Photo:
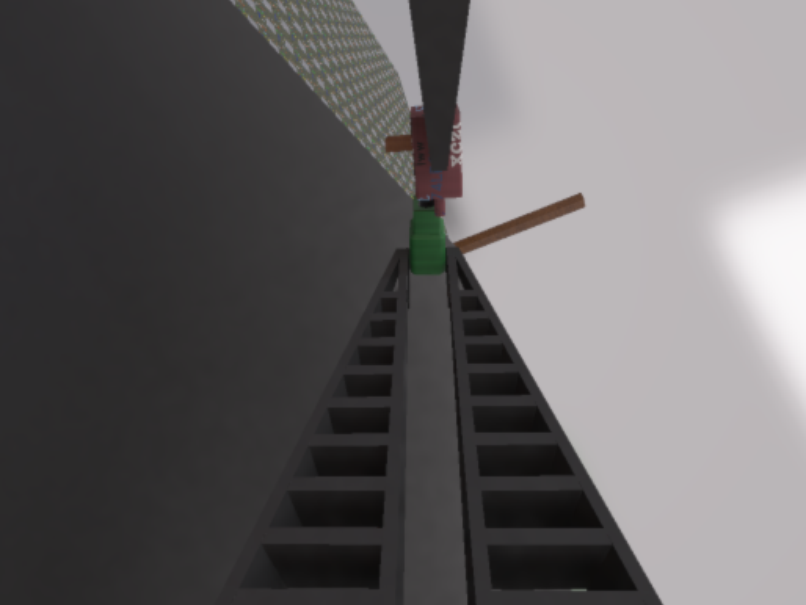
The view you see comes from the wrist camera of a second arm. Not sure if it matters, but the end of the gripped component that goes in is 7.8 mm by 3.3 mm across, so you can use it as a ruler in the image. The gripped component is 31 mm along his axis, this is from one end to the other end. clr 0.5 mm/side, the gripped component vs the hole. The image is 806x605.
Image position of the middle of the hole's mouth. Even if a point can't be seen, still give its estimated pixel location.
(426, 201)

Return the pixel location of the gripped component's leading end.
(439, 212)

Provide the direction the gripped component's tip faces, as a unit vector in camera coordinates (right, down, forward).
[0.08, 0.89, 0.45]

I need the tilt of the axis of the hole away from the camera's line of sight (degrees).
66

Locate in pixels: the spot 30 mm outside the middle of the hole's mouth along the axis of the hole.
(424, 108)

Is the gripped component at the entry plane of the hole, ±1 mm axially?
yes

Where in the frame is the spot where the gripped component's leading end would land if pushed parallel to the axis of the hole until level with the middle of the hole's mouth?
(439, 213)

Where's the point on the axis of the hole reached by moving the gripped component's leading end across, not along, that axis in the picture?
(426, 201)

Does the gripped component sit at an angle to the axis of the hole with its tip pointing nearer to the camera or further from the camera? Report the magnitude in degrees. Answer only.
2 deg nearer

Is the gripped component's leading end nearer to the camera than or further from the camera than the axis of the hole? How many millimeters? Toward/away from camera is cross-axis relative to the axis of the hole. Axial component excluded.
8.8 mm nearer

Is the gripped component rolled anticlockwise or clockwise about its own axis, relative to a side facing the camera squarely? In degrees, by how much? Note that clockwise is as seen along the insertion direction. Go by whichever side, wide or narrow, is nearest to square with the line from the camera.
Hard to tell from this view: somewhere between 12 deg clockwise and 18 deg anticlockwise. I'd look again from closer, or from another side.

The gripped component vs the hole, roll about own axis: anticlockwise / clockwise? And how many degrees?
Hard to tell from this view: somewhere between 18 deg clockwise and 12 deg anticlockwise. A closer look or another angle would help.

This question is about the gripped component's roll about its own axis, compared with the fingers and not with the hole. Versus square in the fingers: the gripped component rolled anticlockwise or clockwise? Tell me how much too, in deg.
Hard to tell from this view: somewhere between 3 deg clockwise and 26 deg anticlockwise. I'd look again from closer, or from another side.

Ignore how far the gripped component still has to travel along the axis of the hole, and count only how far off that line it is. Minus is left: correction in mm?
-4.3 mm

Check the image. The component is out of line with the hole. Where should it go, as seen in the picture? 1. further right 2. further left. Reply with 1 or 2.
2

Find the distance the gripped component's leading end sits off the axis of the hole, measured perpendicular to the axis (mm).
9.8
